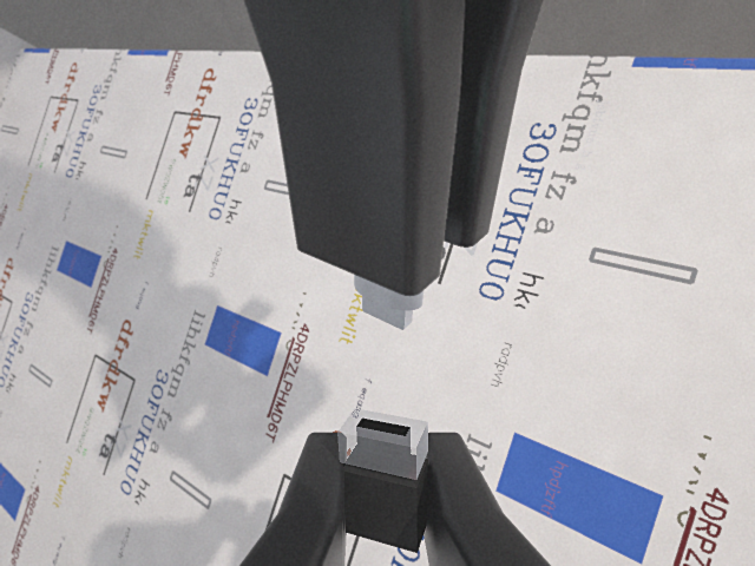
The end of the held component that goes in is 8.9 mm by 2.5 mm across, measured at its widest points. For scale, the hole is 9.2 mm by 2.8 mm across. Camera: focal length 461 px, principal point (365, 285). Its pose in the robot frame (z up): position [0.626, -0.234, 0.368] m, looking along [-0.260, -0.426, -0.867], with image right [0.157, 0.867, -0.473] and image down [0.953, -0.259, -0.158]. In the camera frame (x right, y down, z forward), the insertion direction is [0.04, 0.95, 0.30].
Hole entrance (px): (383, 426)
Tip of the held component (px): (386, 317)
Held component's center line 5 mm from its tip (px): (387, 294)
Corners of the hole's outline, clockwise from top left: (362, 417), (410, 427), (405, 436), (356, 426)
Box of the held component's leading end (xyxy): [363, 305, 410, 330]
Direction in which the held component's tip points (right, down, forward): [-0.01, 0.82, 0.57]
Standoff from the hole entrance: 19.1 mm
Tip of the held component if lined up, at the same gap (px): (379, 327)
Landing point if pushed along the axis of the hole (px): (389, 412)
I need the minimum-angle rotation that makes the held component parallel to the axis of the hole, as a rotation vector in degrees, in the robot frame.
[-1, -14, 10]
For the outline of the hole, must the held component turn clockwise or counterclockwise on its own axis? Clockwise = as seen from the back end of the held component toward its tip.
Counterclockwise
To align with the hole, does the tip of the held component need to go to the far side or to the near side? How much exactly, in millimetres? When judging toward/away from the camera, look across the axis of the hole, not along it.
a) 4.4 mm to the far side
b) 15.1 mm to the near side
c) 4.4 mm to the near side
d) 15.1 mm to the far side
c
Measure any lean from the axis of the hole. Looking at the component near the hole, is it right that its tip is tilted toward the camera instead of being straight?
No
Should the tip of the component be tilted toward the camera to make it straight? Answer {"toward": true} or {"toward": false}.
{"toward": true}
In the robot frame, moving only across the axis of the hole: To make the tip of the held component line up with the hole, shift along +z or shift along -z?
+z
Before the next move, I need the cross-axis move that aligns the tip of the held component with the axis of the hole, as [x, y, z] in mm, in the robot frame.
[2.2, 0.2, 4.0]
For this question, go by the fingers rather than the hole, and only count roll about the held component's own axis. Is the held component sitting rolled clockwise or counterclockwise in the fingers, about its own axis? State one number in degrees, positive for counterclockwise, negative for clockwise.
0.0
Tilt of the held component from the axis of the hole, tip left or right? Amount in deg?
Left, 3.1 degrees
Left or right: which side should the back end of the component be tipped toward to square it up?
Left
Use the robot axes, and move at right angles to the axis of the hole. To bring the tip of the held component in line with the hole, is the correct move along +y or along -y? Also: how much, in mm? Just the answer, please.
+y, 0.2 mm
